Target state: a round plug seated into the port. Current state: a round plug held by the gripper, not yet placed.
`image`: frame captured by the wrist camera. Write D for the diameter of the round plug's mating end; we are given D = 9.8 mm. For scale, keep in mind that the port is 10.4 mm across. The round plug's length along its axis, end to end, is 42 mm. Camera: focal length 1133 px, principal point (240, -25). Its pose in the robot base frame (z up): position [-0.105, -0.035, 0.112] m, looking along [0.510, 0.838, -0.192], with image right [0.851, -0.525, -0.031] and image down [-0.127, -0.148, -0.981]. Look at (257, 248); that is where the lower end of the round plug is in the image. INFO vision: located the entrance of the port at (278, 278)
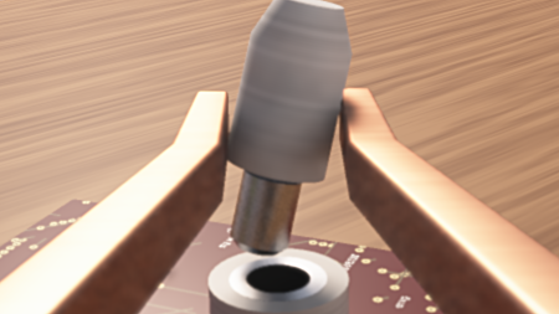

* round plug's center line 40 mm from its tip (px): (308, 10)
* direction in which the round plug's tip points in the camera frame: [-0.20, 0.98, 0.08]
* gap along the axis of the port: 2.4 mm
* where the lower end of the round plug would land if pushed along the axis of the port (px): (257, 262)
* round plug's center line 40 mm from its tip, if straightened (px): (250, 10)
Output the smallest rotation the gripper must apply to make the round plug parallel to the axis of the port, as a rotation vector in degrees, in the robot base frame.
[-2, -15, 0]
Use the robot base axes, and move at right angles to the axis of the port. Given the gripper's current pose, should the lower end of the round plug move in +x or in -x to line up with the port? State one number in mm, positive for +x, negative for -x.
-0.5
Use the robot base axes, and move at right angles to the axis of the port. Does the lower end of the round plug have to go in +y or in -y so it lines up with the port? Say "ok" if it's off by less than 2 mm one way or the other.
-y
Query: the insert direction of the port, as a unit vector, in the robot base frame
[0.00, 0.00, -1.00]
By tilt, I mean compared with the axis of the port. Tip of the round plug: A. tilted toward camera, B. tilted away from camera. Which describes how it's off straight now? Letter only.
A
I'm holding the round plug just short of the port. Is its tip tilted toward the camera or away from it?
Toward the camera.
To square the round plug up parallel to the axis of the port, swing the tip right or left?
right
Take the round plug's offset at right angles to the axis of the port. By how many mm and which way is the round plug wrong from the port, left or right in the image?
3.3 mm left
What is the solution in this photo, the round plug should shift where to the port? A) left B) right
B
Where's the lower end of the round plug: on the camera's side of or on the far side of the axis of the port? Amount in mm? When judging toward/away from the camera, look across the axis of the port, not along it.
far side, 6.1 mm
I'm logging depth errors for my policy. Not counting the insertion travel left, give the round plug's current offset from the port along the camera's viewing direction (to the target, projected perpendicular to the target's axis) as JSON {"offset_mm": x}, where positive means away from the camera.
{"offset_mm": 6.1}
